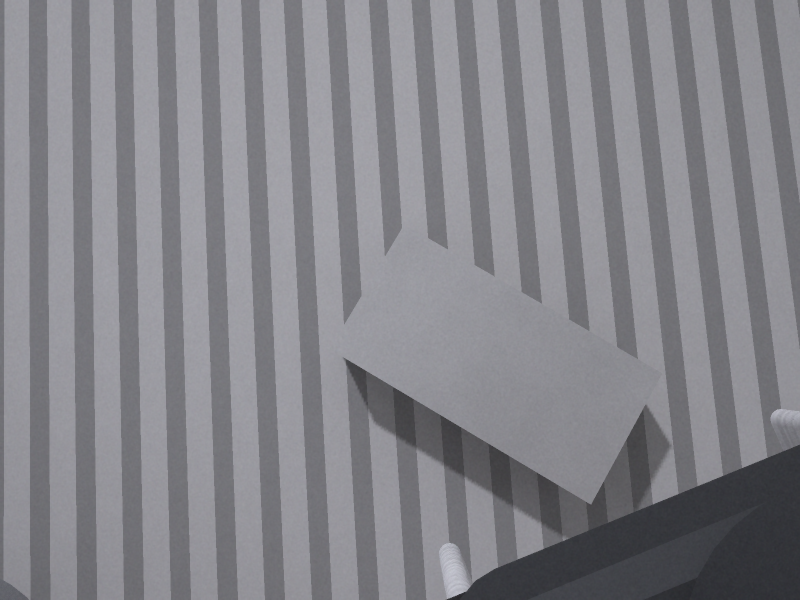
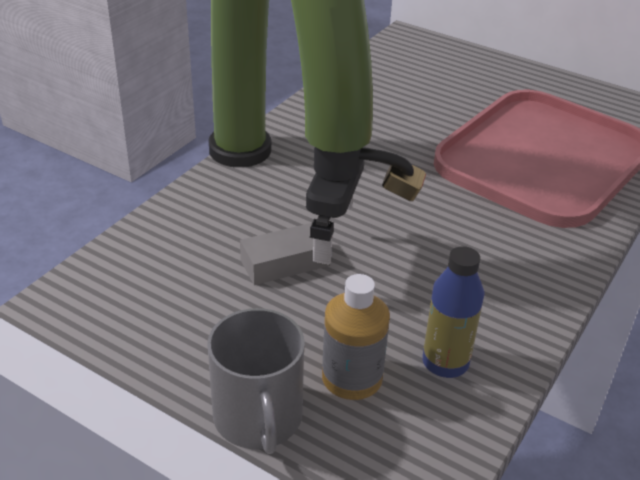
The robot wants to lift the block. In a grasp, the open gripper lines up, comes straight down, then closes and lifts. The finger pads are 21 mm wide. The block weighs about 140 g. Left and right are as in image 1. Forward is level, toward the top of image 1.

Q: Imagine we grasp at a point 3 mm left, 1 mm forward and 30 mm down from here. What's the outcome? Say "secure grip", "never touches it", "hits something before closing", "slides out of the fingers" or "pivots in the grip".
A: slides out of the fingers
